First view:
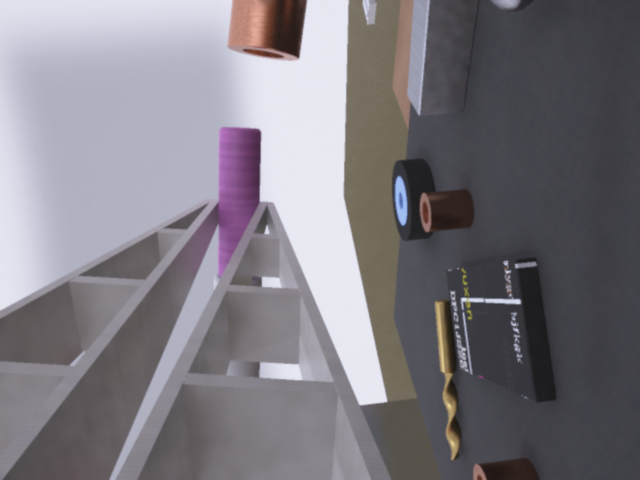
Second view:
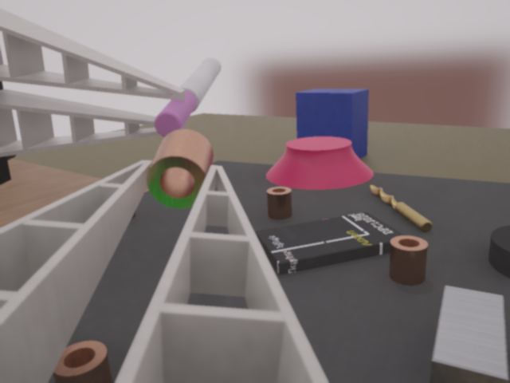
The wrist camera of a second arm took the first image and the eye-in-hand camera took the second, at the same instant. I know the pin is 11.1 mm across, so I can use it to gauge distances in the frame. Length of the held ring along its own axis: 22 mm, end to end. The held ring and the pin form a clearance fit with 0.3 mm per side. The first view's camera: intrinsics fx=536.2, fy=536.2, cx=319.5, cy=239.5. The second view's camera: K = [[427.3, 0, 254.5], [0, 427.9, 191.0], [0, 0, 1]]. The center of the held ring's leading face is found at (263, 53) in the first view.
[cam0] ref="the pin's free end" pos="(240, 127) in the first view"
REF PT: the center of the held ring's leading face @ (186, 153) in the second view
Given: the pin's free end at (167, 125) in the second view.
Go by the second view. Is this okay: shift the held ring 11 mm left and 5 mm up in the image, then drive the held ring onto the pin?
No. Tilt the held ring's tail end 5.7 deg up in the image, pivoting on its leading end. Then make that move, and slide it straight on.
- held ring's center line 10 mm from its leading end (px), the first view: (268, 15)
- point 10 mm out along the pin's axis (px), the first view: (240, 88)
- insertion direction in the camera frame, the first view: [-0.05, 0.97, 0.23]
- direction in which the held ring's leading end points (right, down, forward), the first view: [-0.15, 0.97, 0.19]
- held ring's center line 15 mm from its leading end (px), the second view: (180, 173)
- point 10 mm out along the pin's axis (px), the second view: (161, 132)
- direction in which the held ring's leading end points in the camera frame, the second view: [0.00, -0.52, 0.86]
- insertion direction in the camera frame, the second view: [0.04, -0.43, 0.90]
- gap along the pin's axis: 20 mm
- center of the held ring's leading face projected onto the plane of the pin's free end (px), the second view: (195, 136)
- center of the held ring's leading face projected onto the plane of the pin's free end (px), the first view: (261, 127)
